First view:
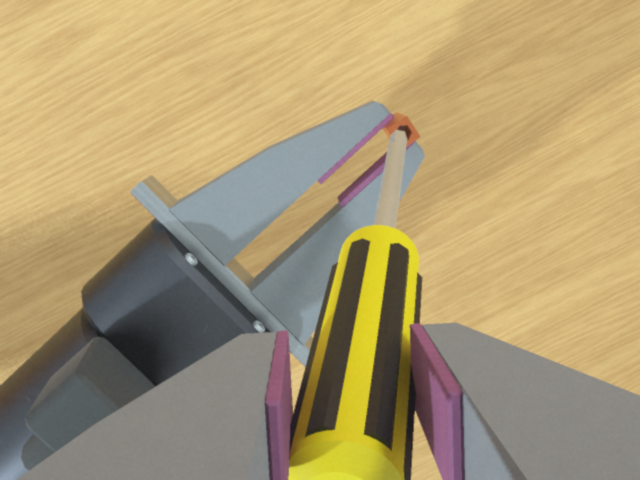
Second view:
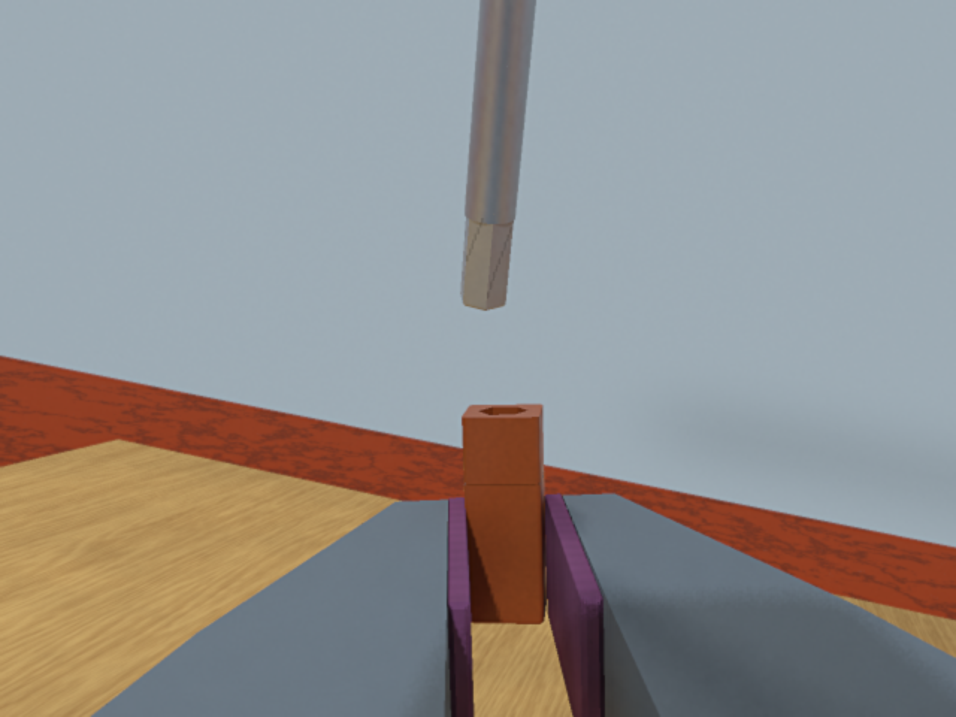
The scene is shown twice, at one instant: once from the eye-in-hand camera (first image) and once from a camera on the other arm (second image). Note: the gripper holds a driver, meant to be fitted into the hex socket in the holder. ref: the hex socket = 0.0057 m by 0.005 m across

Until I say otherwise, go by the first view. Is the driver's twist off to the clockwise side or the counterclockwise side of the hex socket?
clockwise
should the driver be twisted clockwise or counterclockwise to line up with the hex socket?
counterclockwise
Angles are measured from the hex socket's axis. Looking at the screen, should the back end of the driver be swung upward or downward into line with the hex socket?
upward
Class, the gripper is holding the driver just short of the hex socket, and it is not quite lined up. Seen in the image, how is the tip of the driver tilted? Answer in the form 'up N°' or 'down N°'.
up 17°
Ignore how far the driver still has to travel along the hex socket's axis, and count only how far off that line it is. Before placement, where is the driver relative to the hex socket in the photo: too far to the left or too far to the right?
It's too far to the left.
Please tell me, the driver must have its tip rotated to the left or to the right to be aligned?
To the left.
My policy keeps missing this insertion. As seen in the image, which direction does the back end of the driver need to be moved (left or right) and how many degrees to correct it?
Right, 10 degrees
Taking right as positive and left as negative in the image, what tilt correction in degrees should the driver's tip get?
-10°
